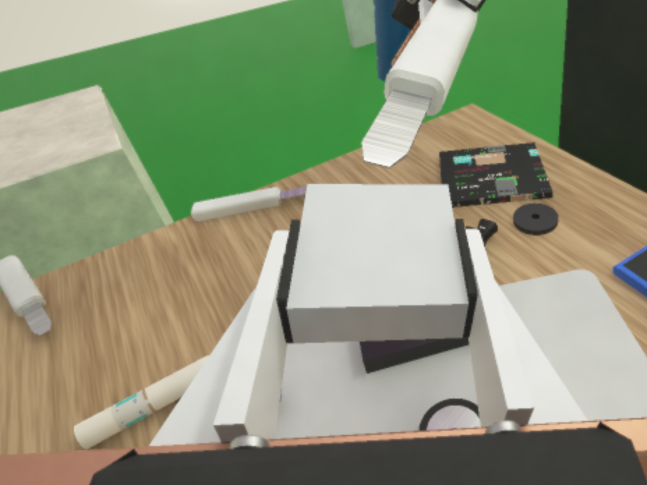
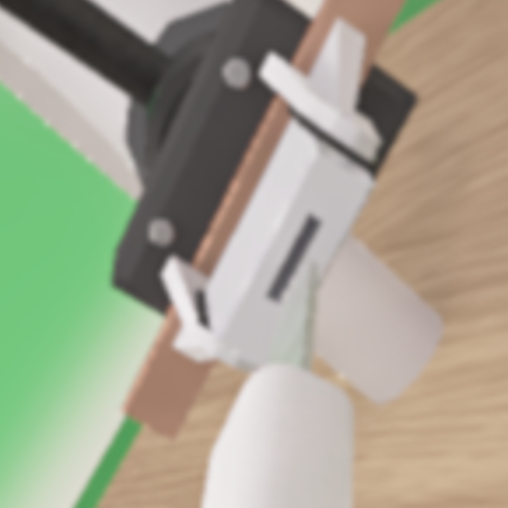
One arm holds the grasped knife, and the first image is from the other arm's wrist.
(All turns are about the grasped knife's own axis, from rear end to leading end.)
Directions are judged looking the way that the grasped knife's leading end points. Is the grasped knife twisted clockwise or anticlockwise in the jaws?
clockwise
